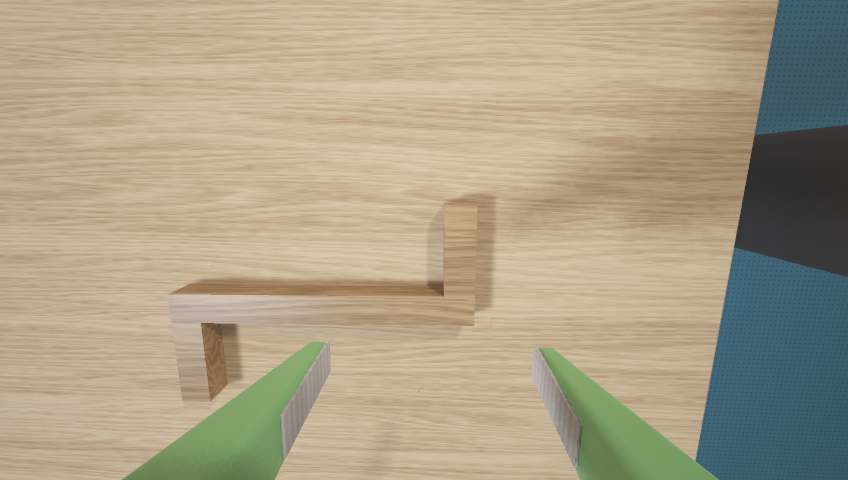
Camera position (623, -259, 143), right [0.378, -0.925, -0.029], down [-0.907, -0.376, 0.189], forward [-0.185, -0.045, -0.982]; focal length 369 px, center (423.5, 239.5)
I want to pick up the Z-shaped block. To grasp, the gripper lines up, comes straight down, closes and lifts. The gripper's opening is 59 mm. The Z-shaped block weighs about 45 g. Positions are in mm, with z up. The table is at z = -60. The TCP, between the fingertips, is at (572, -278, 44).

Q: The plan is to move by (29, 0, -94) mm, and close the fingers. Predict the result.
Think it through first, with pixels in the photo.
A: Open fingertips: (398, 219) and (510, 222)
Their height above the table: 10 mm
Way in: clear.
The fingers overlap it by 8 mm from their tips.
Width at the pads: 15 mm
Once gripped, the pads press on it head-on.
Weight: about 45 g
Center of mass: (325, 304), 88 mm horizontally from the middle of where it's gripped
The pads can hold that.
Answer: It's held firmly, and lifts cleanly.
